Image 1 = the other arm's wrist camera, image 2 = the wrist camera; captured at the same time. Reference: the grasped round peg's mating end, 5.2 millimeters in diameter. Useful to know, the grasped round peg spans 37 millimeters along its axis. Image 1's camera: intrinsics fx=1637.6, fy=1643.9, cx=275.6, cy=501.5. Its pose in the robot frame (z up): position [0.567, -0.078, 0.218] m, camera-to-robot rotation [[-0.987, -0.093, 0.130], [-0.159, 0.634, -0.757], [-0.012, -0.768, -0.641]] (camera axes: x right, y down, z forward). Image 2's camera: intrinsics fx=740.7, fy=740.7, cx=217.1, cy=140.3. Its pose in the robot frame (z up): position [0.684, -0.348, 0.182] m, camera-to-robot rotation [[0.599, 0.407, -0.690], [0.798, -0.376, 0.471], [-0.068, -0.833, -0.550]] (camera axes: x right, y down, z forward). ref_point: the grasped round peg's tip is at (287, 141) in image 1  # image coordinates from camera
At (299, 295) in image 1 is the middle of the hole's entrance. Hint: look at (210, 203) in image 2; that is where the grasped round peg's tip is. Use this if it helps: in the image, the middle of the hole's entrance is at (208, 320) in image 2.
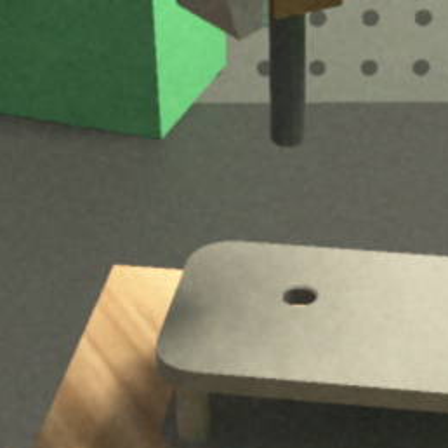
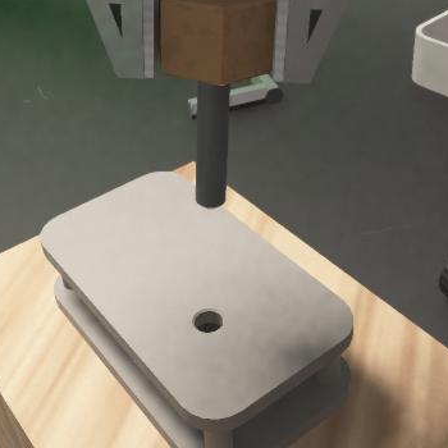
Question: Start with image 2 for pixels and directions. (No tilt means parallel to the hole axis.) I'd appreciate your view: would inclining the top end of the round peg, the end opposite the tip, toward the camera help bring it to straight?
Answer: Yes
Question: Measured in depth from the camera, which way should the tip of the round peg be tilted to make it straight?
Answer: Away from the camera
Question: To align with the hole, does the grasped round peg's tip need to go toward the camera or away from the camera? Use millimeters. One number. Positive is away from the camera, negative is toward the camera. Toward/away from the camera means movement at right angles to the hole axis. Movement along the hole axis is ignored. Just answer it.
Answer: 0.0
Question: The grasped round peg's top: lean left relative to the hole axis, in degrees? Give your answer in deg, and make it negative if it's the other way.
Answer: -5.9
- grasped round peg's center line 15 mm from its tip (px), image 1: (287, 51)
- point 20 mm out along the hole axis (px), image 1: (298, 182)
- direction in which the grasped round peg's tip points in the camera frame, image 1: [0.01, 0.67, 0.74]
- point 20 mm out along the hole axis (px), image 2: (199, 240)
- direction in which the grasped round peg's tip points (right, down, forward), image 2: [-0.03, 0.89, 0.46]
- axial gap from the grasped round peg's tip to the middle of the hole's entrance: 27.7 mm
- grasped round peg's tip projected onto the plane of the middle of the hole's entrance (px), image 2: (221, 318)
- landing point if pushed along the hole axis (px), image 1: (289, 301)
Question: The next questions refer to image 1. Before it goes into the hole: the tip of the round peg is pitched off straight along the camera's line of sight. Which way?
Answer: Away from the lens
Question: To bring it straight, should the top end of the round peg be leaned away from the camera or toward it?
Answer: Lean it 8.0 degrees away from the camera.
